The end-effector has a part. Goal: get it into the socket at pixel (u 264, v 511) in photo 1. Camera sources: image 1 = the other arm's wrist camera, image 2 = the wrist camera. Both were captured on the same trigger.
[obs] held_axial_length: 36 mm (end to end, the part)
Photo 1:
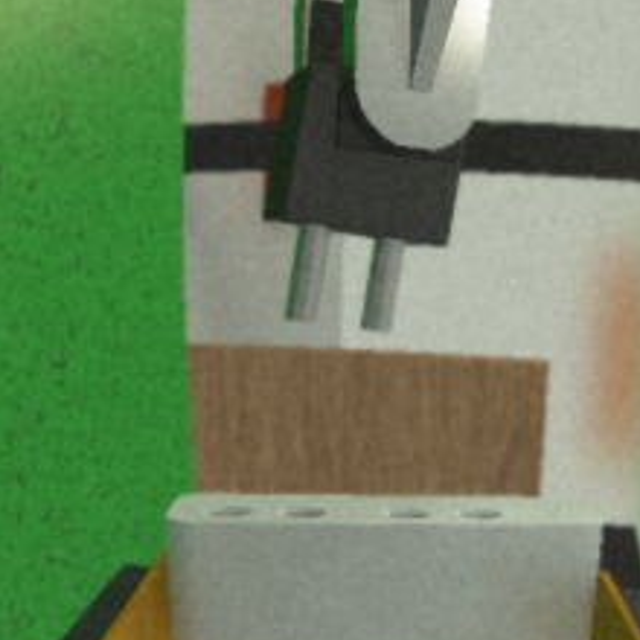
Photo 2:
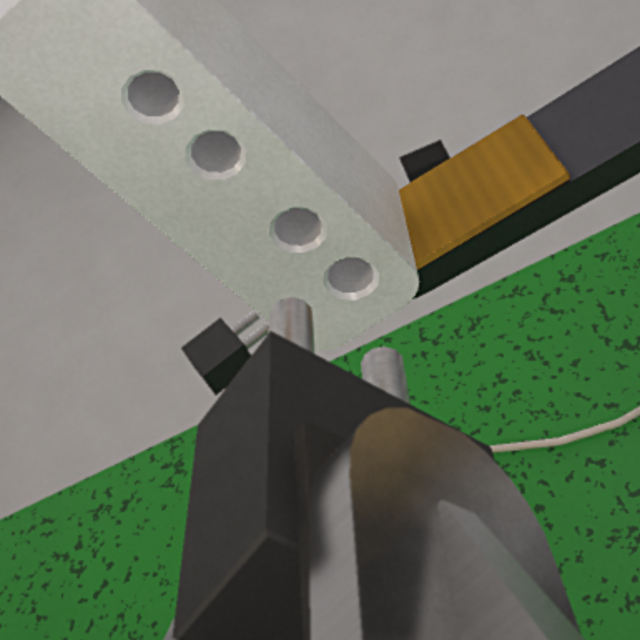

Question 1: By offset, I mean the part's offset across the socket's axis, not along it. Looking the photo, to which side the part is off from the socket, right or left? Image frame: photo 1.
Right
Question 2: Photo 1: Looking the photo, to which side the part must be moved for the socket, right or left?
Left
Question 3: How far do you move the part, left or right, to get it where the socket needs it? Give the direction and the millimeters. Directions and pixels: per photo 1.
10.7 mm left
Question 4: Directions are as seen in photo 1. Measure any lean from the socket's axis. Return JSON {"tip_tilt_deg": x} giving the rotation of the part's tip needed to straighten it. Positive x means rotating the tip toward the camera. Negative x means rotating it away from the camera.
{"tip_tilt_deg": 3}
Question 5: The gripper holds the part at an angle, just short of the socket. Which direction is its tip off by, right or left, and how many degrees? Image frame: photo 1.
Left, 7 degrees
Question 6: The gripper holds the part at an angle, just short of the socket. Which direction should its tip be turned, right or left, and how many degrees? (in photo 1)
Right, 7 degrees
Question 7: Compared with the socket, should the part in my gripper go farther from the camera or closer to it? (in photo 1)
It should go farther from the camera.
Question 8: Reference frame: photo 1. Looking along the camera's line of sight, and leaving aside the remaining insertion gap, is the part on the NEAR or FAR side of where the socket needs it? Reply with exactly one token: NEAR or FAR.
NEAR
